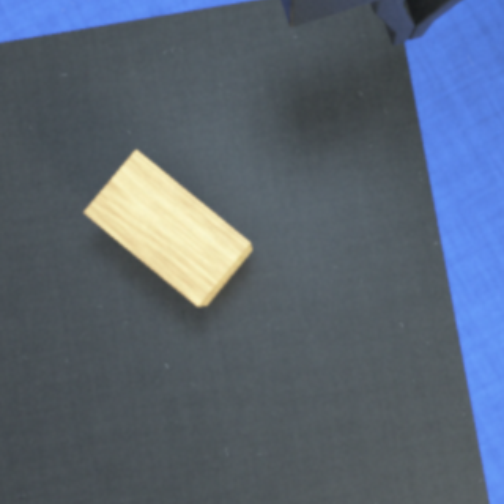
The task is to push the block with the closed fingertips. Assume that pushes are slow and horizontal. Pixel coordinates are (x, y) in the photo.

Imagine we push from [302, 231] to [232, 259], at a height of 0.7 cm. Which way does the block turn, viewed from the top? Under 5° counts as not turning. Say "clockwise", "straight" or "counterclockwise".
clockwise
